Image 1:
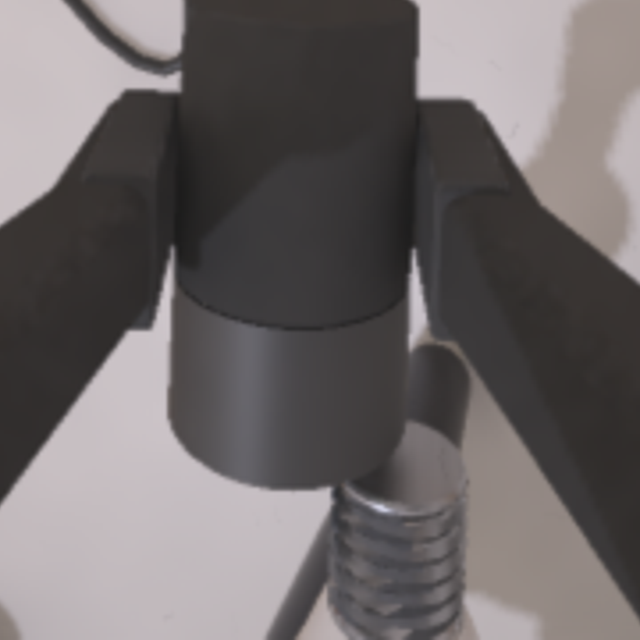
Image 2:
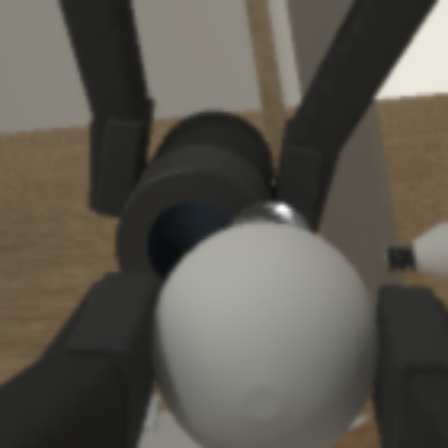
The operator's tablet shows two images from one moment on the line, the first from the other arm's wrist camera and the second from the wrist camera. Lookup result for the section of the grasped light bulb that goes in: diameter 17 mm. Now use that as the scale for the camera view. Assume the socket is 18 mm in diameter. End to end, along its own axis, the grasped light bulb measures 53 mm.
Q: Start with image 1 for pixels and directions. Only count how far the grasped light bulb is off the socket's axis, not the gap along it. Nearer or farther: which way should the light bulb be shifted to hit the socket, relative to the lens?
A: Farther

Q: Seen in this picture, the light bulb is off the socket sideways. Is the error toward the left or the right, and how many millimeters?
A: Toward the right, 14.4 mm

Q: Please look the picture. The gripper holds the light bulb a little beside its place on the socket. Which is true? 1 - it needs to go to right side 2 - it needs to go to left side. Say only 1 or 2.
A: 2

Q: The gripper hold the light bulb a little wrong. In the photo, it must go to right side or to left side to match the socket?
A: Left side
